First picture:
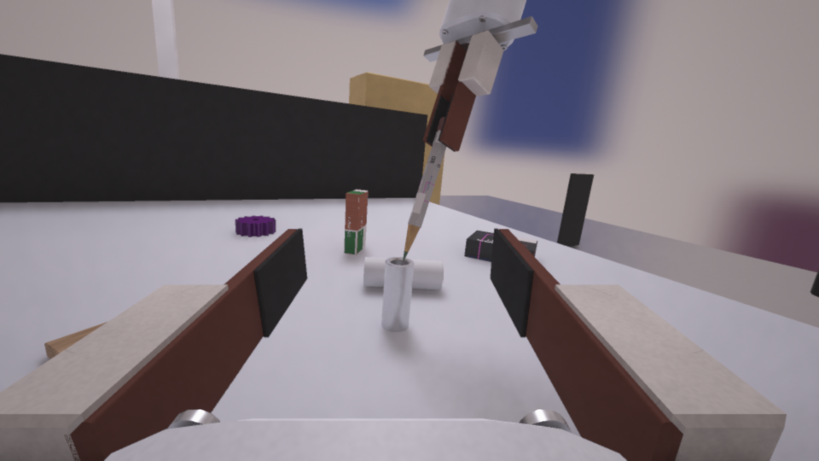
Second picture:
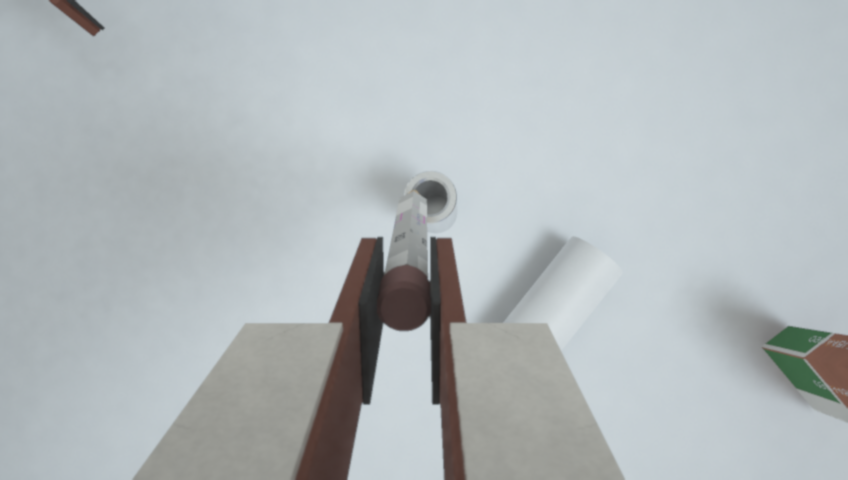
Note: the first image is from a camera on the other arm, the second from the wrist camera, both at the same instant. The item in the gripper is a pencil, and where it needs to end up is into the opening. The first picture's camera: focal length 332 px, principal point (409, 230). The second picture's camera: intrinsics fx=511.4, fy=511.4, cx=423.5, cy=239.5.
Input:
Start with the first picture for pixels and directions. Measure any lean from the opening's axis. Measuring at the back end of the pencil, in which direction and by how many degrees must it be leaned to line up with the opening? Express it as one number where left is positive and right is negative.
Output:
+13°
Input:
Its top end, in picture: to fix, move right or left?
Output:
left
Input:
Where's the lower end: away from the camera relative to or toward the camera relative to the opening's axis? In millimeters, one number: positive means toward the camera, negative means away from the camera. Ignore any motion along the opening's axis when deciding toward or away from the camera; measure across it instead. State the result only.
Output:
6.0
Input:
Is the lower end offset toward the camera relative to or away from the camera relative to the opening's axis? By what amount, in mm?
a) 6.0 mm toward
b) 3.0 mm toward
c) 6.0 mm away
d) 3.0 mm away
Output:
a
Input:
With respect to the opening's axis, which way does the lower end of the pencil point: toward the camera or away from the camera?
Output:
toward
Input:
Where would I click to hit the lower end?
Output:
(403, 260)
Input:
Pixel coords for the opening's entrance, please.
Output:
(399, 261)
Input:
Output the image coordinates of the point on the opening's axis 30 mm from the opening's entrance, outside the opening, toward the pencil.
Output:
(402, 221)
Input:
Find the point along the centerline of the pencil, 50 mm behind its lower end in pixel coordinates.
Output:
(424, 193)
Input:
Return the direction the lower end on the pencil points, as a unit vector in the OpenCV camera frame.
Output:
[-0.30, 0.95, -0.06]
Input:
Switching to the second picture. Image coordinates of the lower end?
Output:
(414, 190)
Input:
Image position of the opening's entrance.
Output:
(430, 196)
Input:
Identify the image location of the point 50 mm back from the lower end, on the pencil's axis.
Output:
(410, 226)
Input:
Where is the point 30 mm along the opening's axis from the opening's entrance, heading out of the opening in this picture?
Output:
(425, 183)
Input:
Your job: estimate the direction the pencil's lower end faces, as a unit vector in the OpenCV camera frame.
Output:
[0.00, -0.30, 0.95]
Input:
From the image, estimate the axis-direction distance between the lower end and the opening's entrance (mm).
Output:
3.4 mm
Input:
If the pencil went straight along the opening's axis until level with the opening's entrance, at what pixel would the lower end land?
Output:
(414, 191)
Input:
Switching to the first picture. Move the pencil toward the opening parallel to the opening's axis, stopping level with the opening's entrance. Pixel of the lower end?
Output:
(403, 264)
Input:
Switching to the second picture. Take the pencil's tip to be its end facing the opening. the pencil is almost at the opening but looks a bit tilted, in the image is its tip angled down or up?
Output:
its tip is angled up.
